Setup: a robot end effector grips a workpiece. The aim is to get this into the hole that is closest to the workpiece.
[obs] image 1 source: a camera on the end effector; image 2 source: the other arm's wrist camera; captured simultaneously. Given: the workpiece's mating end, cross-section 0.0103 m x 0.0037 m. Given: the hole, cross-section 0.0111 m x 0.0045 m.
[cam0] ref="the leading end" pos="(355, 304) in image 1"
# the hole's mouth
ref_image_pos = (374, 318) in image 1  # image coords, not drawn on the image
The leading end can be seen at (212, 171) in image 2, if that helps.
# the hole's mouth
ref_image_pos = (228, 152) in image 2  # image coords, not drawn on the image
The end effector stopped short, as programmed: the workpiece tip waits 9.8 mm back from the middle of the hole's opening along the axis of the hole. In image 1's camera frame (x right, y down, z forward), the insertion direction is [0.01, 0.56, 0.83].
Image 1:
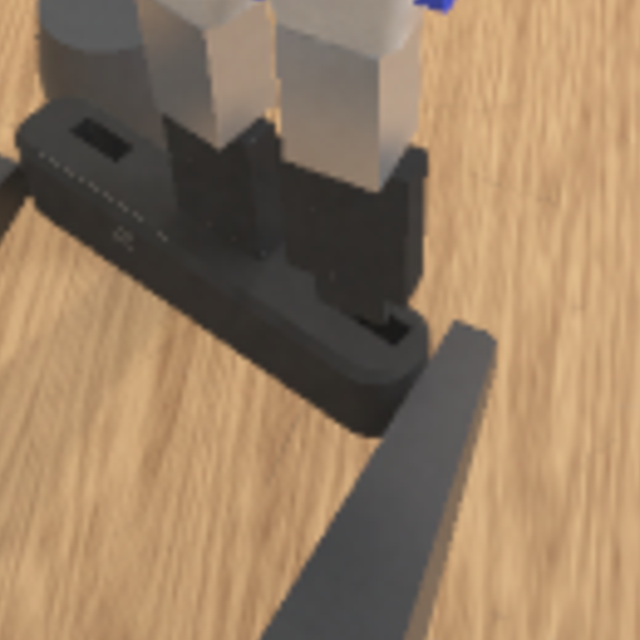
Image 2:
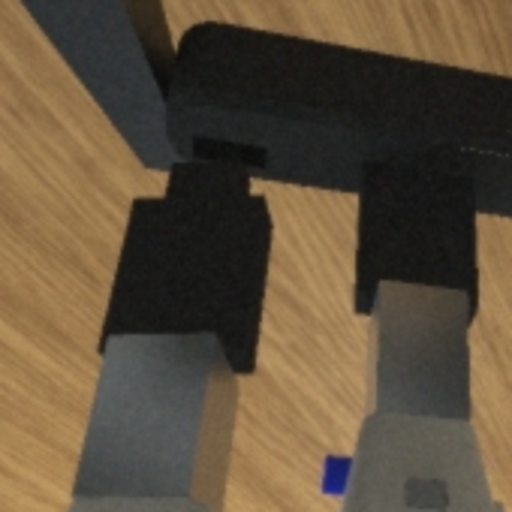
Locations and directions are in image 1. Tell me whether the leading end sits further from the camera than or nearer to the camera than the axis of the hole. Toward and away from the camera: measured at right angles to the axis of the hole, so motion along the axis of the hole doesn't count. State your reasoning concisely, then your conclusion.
Image 1: leading end at (355, 304), hole at (374, 318)
Image 2: leading end at (212, 171), hole at (228, 152)
Let g be the gap along the axis, d the offset away from image 1's camera, and s the offset to the right in image 1
s ≈ -2.7 mm
In image 1 it looks 1.9 mm out along the axis: 0.61 g + 0.79 d + 0.01 s = 1.9
In image 2 it looks -1.8 mm across the axis (right is positive): 0.72 d - 0.69 s = -1.8
Solving: g = 9.7 mm, d = -5.1 mm
Answer: Nearer

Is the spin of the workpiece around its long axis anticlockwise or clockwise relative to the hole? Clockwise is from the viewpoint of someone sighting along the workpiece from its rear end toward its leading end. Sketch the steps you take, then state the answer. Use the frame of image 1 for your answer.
Across its leading end, its midline runs from (324, 293) to (387, 316)
Matched to the hole, that would run from (329, 287) to (382, 322)
So it's rolled about 15° anticlockwise
Answer: Anticlockwise

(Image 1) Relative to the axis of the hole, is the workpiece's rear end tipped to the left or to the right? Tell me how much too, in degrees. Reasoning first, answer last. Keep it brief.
Leading end at (355, 304)
50 mm back along its center line: (349, 32)
If it were straight, that would be at (349, 23)
The difference has a component of 0.6 px to the left
At about 9.05 px/mm, that's 0.6 / 9.05 = 0.1 mm
Its rear end leans asin(0.1 / 50) = 0° that way
Answer: 0°

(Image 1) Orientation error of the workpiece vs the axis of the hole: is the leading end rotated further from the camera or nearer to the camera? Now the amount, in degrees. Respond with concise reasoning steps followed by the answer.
If it were straight, the workpiece would be seen about 38° from end-on
It's seen about 37° from end-on
Its rear end leans 38 - 37 = 1° nearer to the camera, so its leading end points further from the camera
Answer: Further, 1°

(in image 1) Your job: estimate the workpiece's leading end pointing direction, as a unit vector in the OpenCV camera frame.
[0.01, 0.53, 0.85]

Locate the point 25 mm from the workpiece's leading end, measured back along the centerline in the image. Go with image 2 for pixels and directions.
(186, 313)

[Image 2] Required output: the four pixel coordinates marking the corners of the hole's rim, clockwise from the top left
(190, 135), (266, 147), (265, 169), (191, 157)

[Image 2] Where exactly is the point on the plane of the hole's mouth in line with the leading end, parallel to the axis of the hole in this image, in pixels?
(219, 122)

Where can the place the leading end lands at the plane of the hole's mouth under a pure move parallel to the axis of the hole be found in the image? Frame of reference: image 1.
(356, 346)

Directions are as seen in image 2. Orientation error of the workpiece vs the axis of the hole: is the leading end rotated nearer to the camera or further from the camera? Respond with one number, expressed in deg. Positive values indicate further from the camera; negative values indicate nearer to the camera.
1
